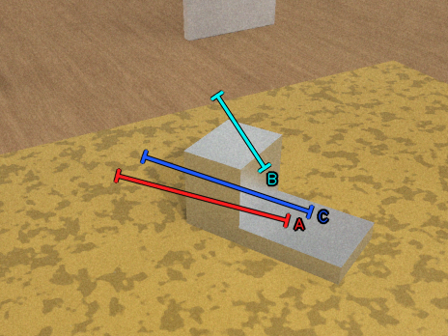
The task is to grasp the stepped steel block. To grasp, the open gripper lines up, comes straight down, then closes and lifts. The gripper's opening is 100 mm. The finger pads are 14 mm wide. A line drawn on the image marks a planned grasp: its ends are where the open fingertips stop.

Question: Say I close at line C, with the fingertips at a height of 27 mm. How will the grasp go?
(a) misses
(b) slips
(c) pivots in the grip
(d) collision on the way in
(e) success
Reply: e
